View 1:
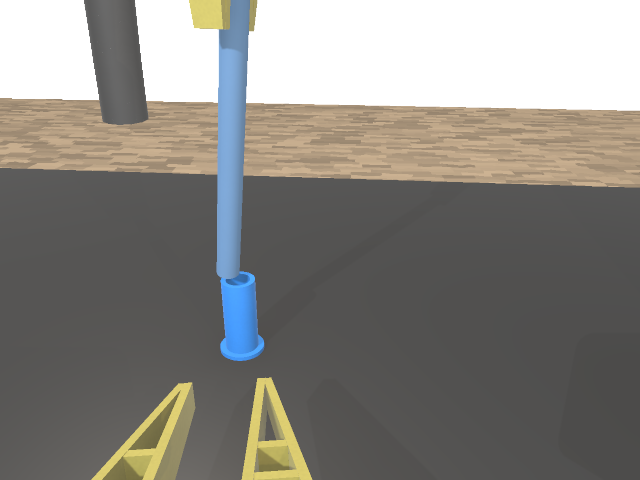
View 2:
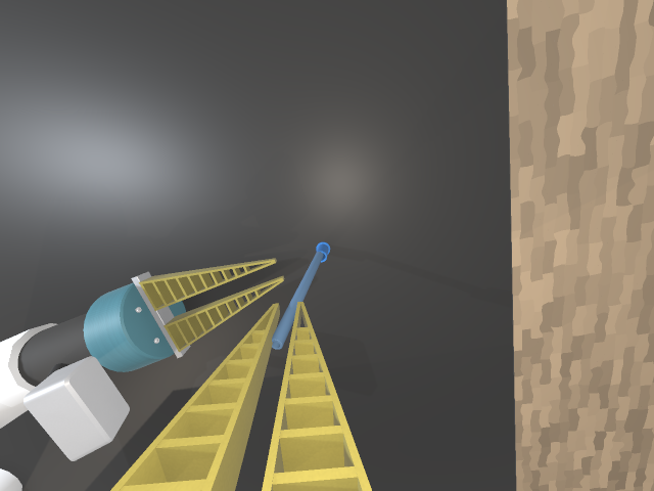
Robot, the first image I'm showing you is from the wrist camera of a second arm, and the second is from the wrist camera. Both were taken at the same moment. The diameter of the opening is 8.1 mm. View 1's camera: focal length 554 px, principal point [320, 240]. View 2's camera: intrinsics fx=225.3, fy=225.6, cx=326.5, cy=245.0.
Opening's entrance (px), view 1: [237, 279]
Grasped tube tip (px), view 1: [228, 271]
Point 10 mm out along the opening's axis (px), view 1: [236, 252]
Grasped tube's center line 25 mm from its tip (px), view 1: [229, 207]
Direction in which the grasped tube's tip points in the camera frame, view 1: [-0.11, 0.81, 0.57]
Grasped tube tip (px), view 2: [319, 255]
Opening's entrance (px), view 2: [321, 256]
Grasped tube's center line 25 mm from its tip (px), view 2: [313, 268]
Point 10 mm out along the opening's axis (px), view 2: [320, 260]
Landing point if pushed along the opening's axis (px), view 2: [319, 254]
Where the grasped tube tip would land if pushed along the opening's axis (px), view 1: [228, 280]
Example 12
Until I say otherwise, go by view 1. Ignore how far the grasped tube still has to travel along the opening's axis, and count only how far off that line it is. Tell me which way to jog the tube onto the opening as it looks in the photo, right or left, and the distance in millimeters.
Right, 3.0 millimeters
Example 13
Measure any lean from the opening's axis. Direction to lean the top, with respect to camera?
Away from the camera.
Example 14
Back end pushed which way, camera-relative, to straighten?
Away from the camera.
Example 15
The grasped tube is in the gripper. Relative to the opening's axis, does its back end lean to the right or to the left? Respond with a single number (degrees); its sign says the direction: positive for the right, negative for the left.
+5
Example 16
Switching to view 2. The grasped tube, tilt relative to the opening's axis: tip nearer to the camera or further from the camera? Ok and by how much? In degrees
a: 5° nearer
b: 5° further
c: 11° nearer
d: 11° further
c
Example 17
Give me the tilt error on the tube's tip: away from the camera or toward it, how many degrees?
Toward the camera, 11°
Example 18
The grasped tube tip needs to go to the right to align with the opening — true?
Yes
